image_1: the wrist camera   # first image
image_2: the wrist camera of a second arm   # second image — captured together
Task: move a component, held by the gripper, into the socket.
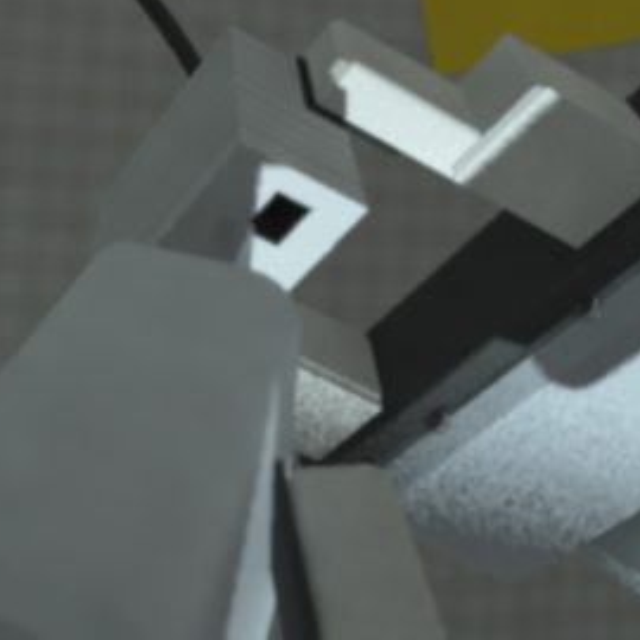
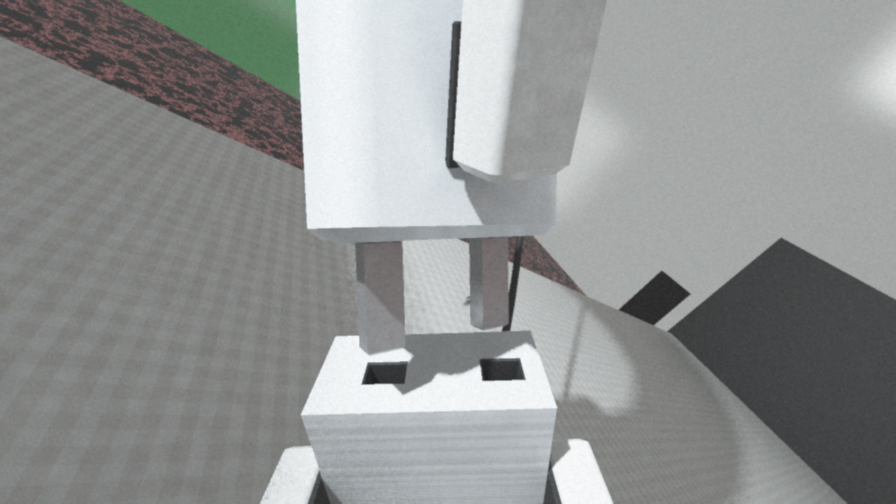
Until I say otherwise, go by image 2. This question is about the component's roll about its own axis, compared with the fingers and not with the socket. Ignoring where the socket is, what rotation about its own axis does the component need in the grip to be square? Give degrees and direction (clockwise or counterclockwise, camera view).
4° counterclockwise
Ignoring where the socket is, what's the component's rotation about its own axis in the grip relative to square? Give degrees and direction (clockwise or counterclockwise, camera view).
4° clockwise
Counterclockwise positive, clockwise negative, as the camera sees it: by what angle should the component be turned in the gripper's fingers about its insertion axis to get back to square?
4°
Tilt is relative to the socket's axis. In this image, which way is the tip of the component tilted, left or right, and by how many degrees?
Left, 2 degrees
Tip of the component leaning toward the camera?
Yes
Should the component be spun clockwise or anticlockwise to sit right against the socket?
clockwise
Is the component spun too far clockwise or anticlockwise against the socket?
anticlockwise
